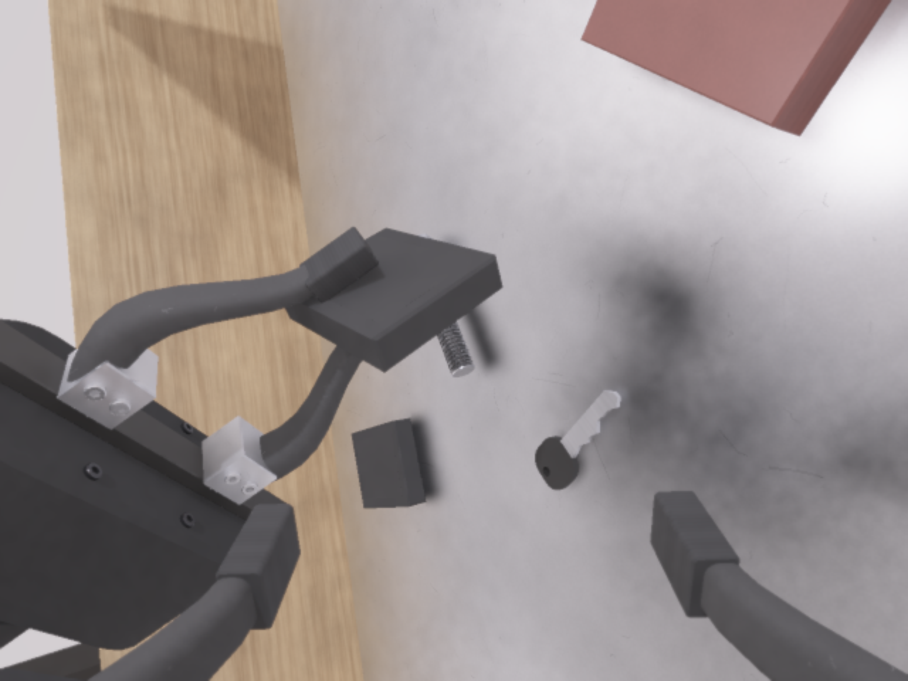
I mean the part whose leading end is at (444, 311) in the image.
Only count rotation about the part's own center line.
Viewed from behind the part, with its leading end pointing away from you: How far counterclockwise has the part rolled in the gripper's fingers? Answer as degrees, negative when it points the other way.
17.2
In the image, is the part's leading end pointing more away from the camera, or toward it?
Toward
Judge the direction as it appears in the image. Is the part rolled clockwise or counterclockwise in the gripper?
Clockwise
